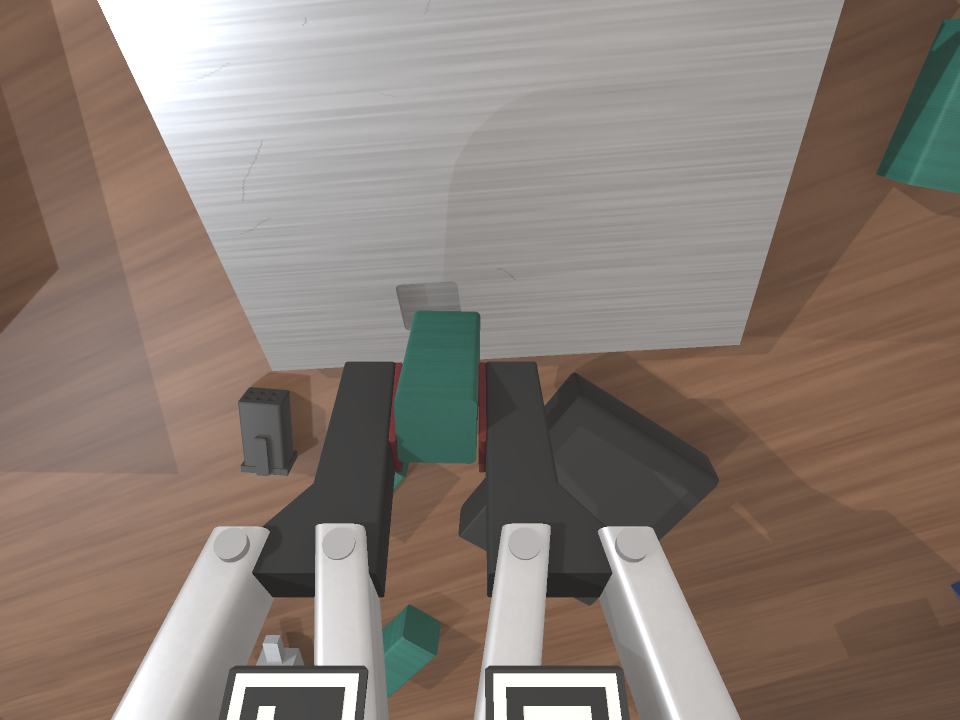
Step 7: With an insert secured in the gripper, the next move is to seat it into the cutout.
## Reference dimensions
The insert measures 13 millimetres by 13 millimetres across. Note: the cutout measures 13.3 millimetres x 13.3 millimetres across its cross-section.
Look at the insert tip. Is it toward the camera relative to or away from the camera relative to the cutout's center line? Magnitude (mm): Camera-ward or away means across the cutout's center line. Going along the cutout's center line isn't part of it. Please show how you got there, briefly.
Tip at (447, 339), cutout at (430, 306)
Gap along the axis ≈ 13.1 mm
Pushed straight in, it lands at (450, 297)
Its miss has a component of 10.7 px toward the camera
Scale that way ≈ 3.51 px/mm
Offset = 10.7 / 3.51 = 3.0 mm
Answer: toward, 3.0 mm
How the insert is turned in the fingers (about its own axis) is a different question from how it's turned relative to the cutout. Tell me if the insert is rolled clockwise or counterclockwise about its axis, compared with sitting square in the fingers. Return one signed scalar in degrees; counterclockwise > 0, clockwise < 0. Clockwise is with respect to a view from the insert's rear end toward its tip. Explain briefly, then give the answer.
Across its tip, its midline runs from (415, 339) to (480, 340)
Square in the fingers, that would run from (415, 339) to (480, 340)
So it's rolled about 0°
Answer: 0
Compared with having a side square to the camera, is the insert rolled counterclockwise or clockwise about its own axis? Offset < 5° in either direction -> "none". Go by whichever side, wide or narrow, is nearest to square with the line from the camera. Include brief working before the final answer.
Across its tip, its midline runs from (415, 339) to (480, 340)
Square to the camera, that would run from (415, 335) to (479, 343)
So it's rolled about 7° counterclockwise
Answer: counterclockwise
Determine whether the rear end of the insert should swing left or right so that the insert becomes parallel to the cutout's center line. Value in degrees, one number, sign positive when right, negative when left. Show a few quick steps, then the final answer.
Tip at (447, 339)
20 mm back along its center line: (440, 397)
If it were straight, that would be at (443, 417)
The difference has a component of 4.6 px left
At about 5.66 px/mm, that's 4.6 / 5.66 = 0.8 mm
Its rear end leans asin(0.8 / 20) = 2° that way, so its tip points right
Answer: 2
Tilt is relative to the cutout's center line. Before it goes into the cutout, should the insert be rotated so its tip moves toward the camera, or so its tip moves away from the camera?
It should be rotated so its tip moves toward the camera.
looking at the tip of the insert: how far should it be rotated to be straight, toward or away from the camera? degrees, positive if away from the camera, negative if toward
-13°
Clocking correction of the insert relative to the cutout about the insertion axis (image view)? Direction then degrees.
CCW 5 deg
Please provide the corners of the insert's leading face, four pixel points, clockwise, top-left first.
(414, 310), (480, 311), (479, 367), (416, 366)
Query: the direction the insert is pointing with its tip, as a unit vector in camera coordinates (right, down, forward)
[0.03, -0.54, 0.84]
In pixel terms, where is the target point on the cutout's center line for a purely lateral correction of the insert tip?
(426, 348)
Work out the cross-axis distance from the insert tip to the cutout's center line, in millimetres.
5.2 mm
